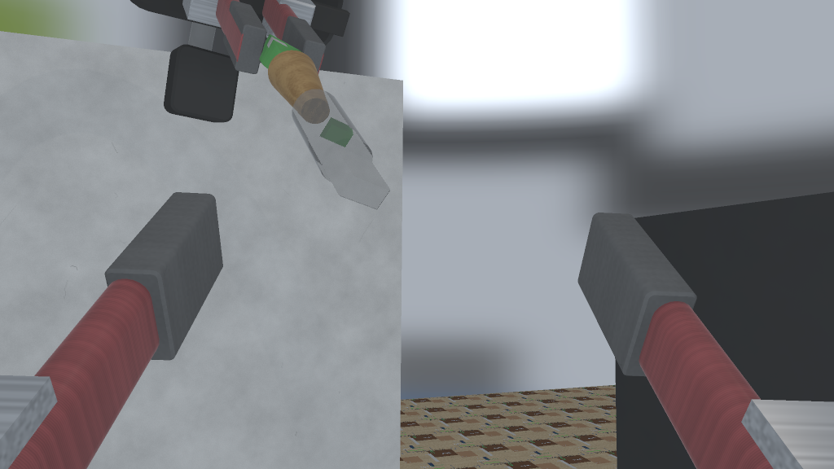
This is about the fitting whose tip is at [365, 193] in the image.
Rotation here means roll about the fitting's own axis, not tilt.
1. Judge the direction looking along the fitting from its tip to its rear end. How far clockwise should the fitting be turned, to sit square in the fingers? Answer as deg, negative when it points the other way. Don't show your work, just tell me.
-14
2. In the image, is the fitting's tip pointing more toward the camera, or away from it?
toward
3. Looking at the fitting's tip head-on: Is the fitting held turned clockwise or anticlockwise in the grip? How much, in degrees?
14 degrees clockwise
